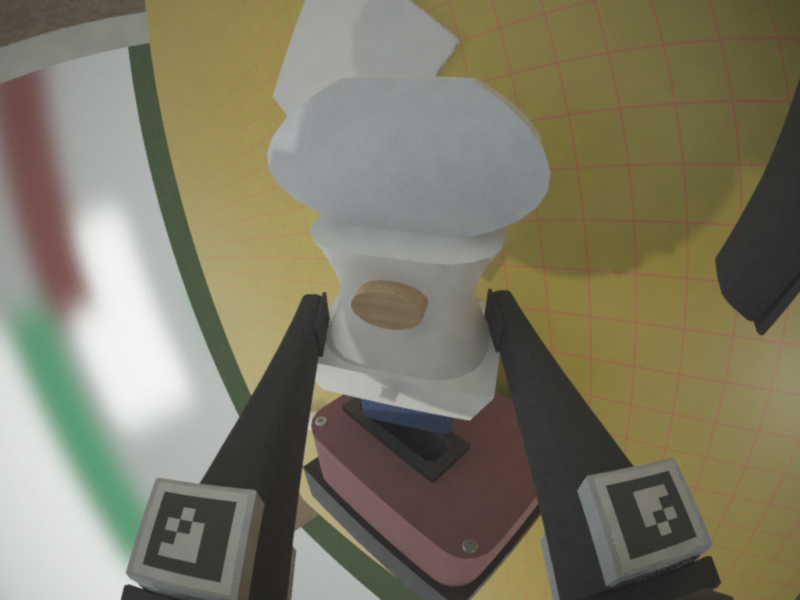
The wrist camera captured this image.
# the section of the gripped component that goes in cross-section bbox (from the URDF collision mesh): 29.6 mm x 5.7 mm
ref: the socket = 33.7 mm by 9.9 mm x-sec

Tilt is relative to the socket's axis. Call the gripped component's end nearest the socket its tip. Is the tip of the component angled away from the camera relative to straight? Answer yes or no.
yes

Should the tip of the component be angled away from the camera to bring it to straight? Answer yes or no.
no

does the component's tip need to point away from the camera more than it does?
no

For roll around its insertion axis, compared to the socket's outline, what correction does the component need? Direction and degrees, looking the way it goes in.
Clockwise 29°

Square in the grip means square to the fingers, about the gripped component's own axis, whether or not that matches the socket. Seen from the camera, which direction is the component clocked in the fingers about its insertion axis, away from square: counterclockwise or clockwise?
clockwise

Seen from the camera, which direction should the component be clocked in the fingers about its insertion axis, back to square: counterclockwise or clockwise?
counterclockwise

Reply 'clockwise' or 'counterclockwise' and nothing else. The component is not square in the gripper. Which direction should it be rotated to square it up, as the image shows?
counterclockwise

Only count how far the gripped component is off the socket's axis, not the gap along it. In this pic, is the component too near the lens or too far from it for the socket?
Too far

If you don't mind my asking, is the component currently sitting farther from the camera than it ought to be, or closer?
farther

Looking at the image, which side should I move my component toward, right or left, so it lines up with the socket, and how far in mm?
Left, 1.3 mm

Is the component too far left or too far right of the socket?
right
